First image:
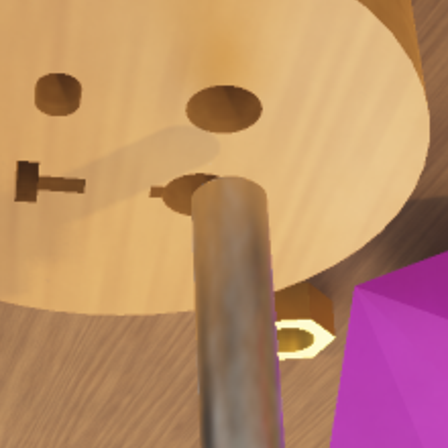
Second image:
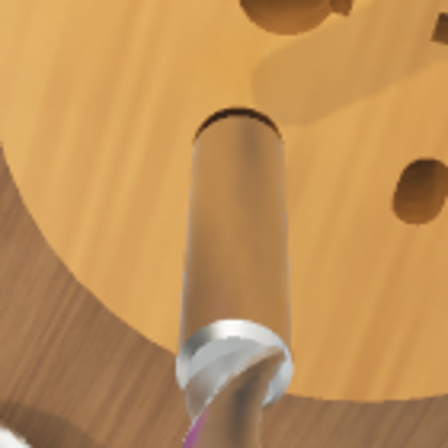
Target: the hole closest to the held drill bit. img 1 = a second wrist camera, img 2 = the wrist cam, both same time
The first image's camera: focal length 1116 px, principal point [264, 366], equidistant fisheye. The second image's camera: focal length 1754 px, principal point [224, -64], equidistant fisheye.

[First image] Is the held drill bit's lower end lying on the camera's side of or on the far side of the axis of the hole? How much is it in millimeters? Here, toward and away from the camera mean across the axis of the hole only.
far side, 4 mm
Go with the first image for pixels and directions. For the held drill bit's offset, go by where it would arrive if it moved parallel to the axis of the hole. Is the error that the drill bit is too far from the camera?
Yes
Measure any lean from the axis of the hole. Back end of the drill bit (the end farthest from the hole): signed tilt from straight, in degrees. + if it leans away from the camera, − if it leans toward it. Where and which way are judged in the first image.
2°
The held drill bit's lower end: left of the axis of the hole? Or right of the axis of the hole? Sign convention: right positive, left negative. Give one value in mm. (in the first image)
0
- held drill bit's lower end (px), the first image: [228, 193]
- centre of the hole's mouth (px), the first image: [224, 109]
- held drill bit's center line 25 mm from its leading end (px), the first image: [239, 386]
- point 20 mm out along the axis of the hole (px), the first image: [226, 250]
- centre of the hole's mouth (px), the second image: [237, 147]
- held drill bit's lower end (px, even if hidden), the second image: [238, 154]
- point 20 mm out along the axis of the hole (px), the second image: [240, 246]
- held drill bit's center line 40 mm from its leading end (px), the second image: [234, 379]
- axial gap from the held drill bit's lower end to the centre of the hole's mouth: 9 mm
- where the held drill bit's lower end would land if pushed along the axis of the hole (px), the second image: [237, 111]
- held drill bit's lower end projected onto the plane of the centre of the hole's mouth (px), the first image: [227, 130]
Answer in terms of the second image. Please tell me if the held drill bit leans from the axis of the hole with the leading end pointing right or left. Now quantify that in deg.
right, 1°
